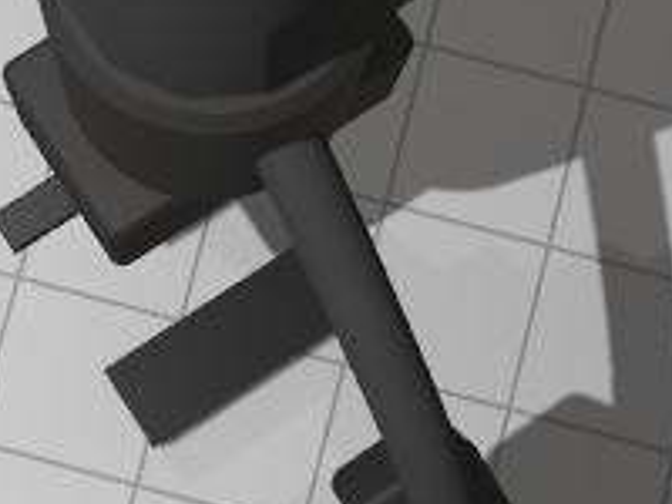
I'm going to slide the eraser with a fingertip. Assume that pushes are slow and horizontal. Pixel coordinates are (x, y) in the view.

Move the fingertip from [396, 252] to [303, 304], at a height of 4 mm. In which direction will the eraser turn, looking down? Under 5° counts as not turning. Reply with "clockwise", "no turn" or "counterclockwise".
no turn
